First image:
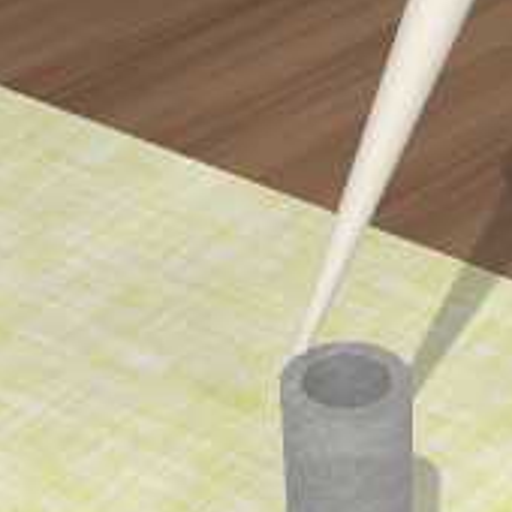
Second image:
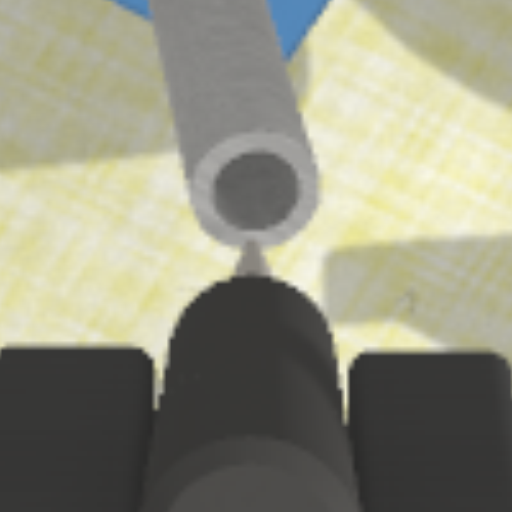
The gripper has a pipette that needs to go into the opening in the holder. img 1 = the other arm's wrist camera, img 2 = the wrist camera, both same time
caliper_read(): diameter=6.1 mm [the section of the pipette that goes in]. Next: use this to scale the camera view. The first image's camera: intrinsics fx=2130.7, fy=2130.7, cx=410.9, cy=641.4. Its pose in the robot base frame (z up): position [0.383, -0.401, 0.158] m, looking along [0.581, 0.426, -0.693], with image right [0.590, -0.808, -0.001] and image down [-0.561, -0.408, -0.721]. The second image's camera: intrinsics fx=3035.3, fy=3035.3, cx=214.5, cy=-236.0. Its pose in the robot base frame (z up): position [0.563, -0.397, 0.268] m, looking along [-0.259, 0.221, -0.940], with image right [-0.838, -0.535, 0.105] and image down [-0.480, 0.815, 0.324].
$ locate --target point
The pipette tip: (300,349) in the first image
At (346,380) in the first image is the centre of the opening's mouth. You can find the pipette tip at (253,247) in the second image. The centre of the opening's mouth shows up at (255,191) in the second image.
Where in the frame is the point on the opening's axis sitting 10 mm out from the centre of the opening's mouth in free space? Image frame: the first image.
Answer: (343,269)
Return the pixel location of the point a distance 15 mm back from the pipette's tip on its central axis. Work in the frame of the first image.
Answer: (369,177)
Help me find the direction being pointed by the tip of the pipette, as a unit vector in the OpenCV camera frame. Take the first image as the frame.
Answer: [-0.36, 0.73, 0.58]
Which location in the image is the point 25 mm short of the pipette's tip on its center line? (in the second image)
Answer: (252,296)
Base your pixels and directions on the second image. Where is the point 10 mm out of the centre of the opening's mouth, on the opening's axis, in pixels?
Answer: (271,253)
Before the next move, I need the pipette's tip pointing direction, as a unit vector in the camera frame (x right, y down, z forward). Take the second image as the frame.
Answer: [0.01, 0.03, 1.00]
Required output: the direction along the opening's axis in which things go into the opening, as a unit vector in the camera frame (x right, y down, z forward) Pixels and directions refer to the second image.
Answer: [-0.10, -0.32, 0.94]
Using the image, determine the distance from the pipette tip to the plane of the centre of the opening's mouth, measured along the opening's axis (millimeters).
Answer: 2.5
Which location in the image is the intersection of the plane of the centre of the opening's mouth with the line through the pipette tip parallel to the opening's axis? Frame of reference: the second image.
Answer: (249,232)
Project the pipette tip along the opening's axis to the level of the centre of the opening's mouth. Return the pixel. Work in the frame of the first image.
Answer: (301,375)
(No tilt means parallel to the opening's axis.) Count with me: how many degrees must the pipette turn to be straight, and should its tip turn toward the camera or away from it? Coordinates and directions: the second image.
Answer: 21.5 degrees, toward the camera.
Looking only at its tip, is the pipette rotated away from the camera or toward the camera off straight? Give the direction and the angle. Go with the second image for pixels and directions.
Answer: Away from the camera, 21.5°
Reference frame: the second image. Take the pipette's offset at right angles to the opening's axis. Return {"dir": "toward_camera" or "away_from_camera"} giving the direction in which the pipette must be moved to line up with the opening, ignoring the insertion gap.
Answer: {"dir": "toward_camera"}
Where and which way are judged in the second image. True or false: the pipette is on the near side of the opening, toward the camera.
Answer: False
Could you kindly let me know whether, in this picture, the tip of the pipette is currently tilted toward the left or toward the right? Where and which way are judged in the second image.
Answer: The tip is tilted toward the right.
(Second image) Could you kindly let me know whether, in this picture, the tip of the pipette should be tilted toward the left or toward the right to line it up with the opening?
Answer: The tip should be tilted toward the left.
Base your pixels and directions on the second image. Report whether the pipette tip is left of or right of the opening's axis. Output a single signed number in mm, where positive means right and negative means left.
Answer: -1.2
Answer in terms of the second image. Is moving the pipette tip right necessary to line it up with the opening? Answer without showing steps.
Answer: yes
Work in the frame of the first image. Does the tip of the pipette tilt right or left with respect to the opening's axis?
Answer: left
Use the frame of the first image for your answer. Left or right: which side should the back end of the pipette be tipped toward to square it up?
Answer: Left
